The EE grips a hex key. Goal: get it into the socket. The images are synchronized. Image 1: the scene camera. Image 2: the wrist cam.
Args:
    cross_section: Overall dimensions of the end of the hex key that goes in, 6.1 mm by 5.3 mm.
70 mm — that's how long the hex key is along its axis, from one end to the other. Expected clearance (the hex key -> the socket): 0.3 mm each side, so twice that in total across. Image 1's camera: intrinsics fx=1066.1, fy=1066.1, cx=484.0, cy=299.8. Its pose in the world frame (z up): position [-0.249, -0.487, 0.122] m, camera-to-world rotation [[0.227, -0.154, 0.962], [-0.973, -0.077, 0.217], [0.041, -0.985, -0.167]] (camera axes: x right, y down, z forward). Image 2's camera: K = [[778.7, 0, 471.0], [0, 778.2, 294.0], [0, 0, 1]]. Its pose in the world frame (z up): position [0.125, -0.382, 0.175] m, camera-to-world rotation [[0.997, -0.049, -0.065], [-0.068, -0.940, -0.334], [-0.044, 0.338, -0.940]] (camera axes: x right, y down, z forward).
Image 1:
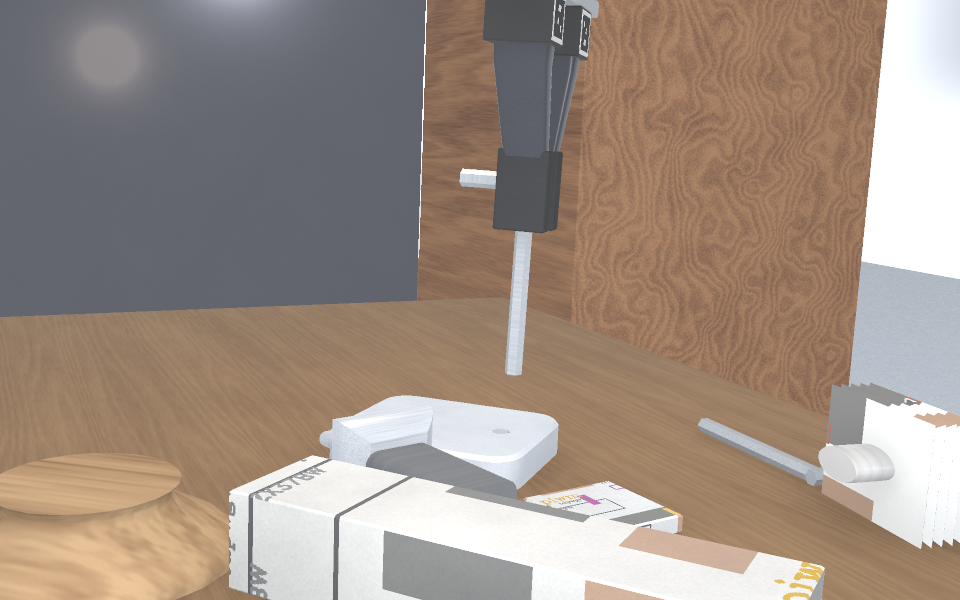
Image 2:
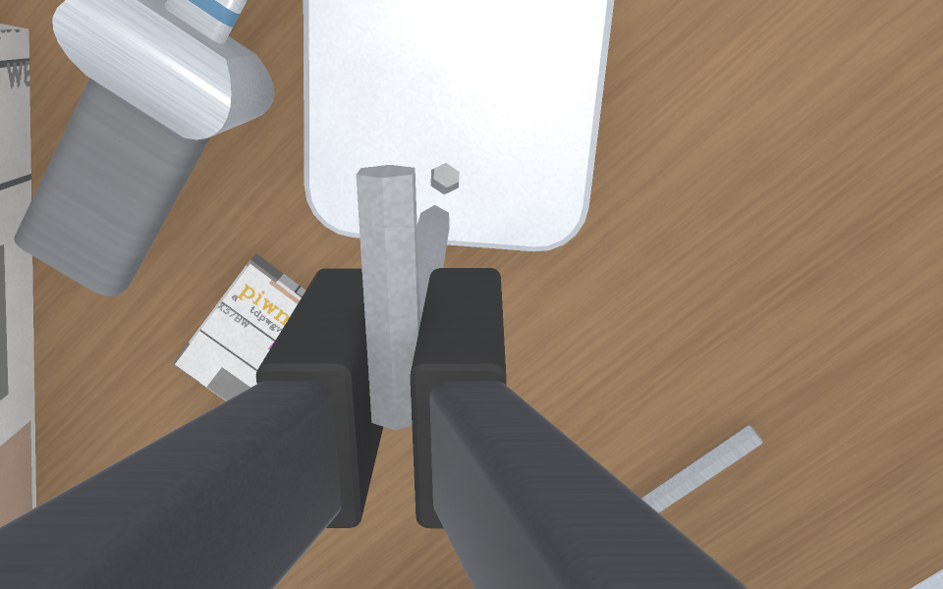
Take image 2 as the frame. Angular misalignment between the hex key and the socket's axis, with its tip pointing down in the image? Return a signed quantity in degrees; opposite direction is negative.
-1.2
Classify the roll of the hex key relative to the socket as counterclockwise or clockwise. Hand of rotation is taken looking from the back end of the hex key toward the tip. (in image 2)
counterclockwise
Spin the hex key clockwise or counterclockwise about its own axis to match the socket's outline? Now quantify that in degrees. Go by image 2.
4.4 deg clockwise
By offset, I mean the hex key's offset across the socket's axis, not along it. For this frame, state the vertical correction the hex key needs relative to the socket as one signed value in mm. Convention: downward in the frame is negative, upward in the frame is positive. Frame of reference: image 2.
+3.5 mm
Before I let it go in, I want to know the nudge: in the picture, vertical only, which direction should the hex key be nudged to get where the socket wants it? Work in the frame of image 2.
Up
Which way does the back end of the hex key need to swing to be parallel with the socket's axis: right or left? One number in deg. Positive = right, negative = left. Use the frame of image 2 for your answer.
-1.6
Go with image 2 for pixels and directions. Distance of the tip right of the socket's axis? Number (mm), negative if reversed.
-0.2
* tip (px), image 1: x=513, y=374
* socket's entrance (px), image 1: x=501, y=431
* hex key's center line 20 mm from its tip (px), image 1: x=517, y=318
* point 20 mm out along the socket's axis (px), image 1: x=503, y=376
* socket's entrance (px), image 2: x=445, y=178
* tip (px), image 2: x=435, y=220
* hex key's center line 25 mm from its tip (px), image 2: x=425, y=263
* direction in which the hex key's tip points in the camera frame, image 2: [0.02, -0.36, 0.93]
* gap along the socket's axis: 21.4 mm
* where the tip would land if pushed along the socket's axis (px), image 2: x=444, y=195
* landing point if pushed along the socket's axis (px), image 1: x=510, y=432
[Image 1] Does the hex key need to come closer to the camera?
No.
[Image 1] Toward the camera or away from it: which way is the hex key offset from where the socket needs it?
Toward
